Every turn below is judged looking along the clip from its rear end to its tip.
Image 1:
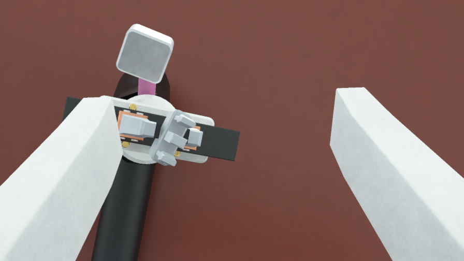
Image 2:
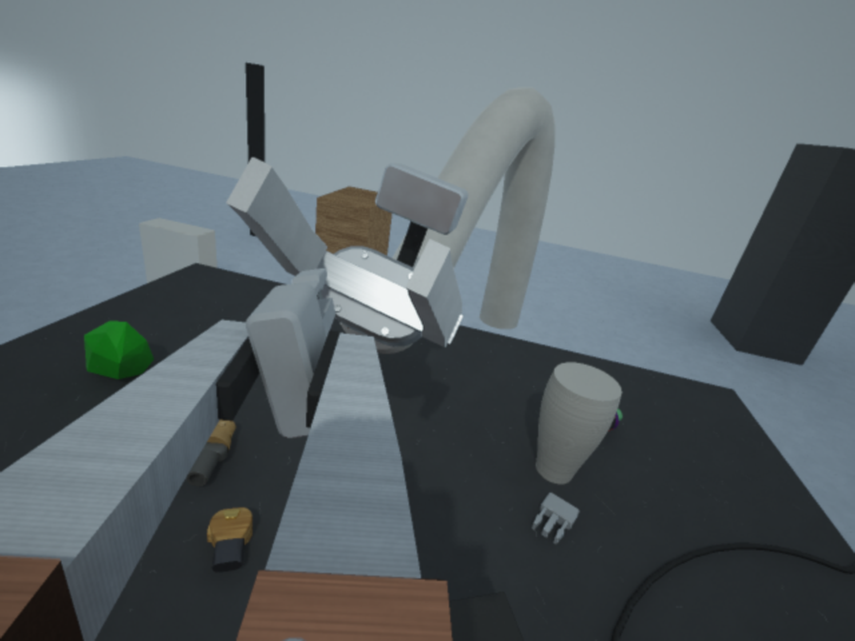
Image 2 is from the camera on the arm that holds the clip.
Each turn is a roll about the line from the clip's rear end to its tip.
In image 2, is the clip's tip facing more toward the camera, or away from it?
Away

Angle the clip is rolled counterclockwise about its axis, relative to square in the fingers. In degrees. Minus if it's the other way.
16
